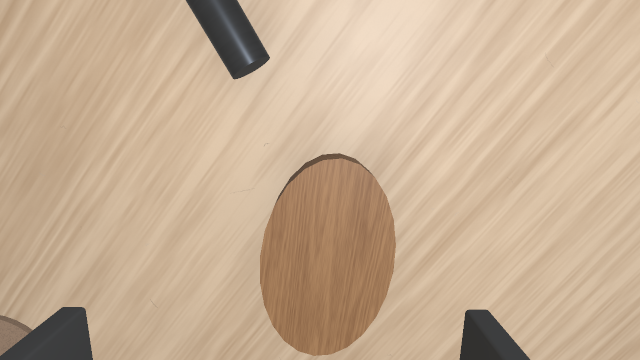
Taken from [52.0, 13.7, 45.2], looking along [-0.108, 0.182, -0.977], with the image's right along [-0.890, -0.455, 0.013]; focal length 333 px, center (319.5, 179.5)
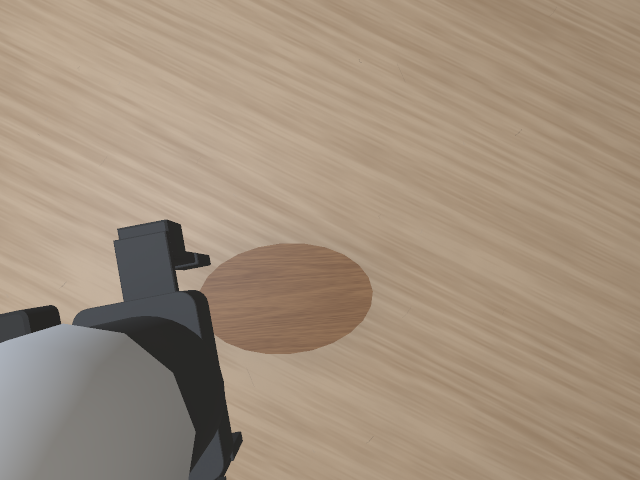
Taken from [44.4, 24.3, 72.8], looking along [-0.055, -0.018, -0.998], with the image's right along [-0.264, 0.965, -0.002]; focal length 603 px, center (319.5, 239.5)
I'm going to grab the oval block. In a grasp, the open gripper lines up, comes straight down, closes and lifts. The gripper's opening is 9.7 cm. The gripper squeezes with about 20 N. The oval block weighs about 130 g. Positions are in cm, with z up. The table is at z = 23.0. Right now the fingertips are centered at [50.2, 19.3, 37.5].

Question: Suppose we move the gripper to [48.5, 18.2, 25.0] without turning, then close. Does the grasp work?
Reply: Yes.

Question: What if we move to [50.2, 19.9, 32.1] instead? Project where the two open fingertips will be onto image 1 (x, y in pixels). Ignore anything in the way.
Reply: [170, 260] and [399, 262]
